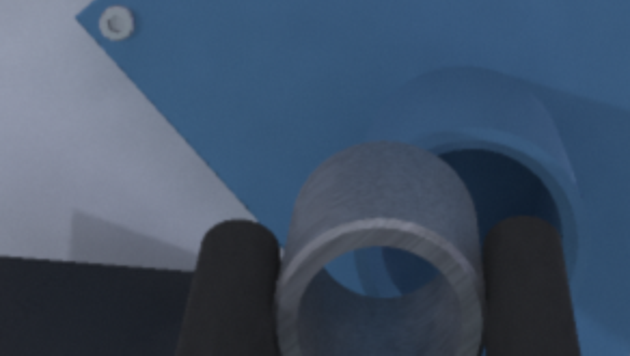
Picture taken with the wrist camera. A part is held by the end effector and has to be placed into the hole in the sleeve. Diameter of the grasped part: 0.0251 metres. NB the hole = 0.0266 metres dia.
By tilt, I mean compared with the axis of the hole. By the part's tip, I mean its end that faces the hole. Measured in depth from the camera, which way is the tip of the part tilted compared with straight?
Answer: Toward the camera
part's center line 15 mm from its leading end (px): (381, 286)
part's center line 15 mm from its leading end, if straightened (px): (381, 281)
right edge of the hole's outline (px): (564, 239)
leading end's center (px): (384, 230)

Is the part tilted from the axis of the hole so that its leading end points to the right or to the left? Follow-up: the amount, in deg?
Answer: 0 degrees

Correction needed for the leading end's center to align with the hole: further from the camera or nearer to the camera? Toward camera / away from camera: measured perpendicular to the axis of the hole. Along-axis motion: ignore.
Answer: further

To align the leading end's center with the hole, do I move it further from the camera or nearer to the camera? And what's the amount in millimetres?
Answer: 7 mm further
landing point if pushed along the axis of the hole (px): (385, 199)
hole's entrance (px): (472, 243)
